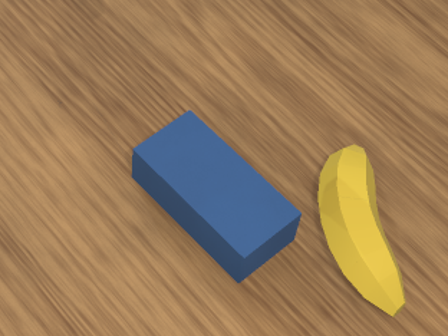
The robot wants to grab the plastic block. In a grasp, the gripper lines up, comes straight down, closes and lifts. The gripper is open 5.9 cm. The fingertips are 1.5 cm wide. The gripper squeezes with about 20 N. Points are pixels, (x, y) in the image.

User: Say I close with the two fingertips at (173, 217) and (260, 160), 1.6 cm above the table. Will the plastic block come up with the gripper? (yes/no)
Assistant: yes
